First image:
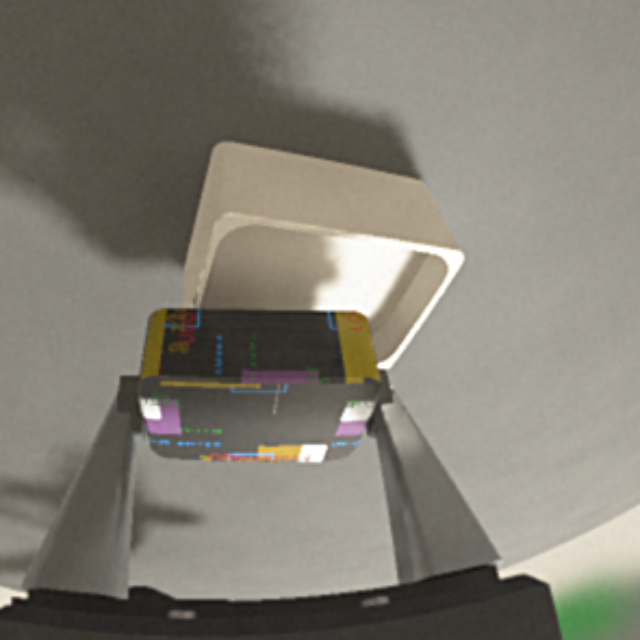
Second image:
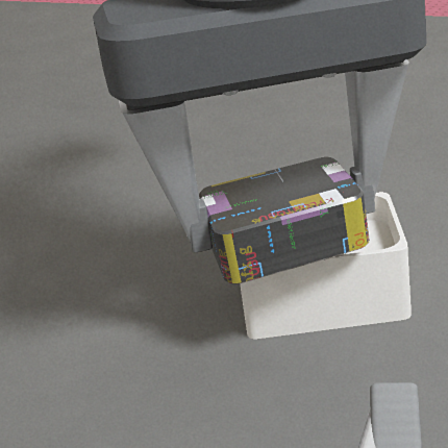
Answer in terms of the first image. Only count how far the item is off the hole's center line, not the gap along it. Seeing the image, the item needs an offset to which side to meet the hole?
The right
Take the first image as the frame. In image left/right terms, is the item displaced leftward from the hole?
Yes
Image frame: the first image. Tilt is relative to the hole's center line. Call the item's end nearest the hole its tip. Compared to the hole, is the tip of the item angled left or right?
Right.
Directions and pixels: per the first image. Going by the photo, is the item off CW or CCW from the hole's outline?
It's off 12° CCW.
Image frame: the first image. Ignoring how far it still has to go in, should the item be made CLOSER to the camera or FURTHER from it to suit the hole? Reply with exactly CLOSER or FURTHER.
CLOSER
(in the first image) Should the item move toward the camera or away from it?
toward
